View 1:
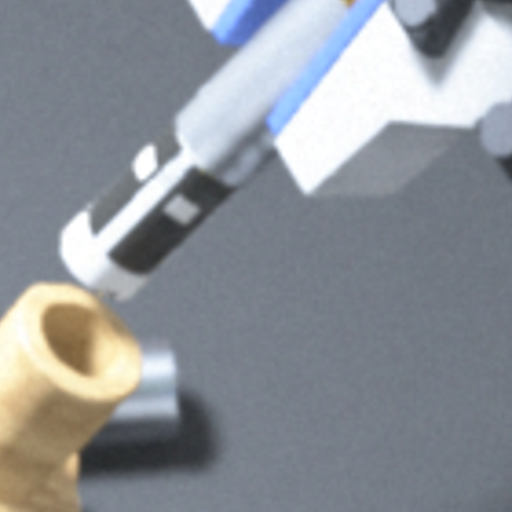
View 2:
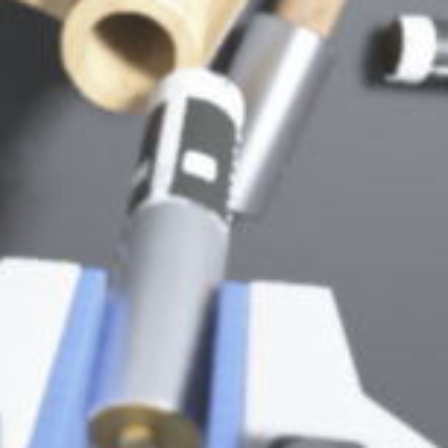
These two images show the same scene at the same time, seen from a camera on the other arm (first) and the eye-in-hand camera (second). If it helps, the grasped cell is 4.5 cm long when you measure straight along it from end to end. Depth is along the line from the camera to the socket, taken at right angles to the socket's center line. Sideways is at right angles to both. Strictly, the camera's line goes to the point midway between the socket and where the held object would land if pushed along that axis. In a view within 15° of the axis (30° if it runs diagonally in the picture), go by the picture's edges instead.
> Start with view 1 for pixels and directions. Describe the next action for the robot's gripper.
Tilt the grasped cell's tail end 4.5° left and 4.8° to the near side, pivoting on its leading end. Shift the grasped cell 4 mm right and 8 mm to the near side. Then guide it straight in.
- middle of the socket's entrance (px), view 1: (82, 339)
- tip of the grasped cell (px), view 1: (96, 265)
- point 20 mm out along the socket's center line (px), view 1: (180, 226)
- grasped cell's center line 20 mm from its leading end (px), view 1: (208, 153)
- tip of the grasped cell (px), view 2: (196, 105)
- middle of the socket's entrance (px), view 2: (130, 54)
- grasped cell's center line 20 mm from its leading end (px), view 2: (176, 231)
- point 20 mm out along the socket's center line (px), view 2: (103, 154)
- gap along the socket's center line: 3 mm
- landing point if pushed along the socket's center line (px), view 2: (198, 91)
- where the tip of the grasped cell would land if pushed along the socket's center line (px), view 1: (82, 282)
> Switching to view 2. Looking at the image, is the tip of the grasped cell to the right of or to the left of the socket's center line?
right
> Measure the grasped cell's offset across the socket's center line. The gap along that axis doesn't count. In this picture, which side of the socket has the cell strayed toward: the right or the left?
It has strayed toward the right.
